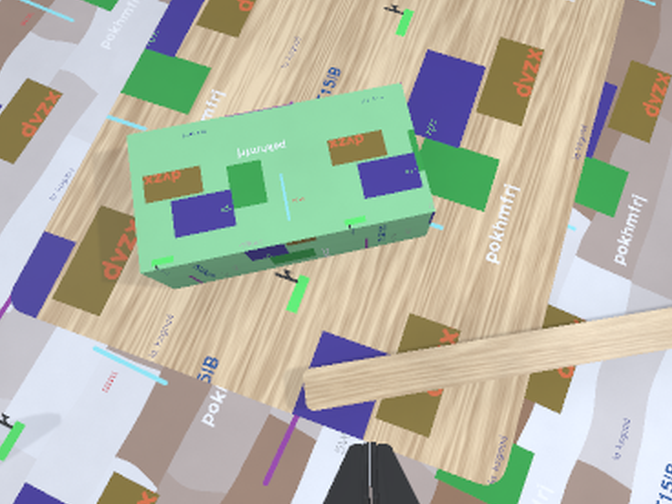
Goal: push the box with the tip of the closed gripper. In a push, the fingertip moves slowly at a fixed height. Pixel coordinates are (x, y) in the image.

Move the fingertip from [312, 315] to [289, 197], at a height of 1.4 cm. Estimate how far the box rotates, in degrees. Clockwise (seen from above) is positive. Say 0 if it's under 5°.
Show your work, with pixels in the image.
In the image, it goes mostly up.
The center of mass is at [285, 188]. Projected to the push's height, it's at [288, 194].
The push's line passes through the center of mass.
Pushing up, through the center of mass, slides it with almost no turn.
Answer: 0
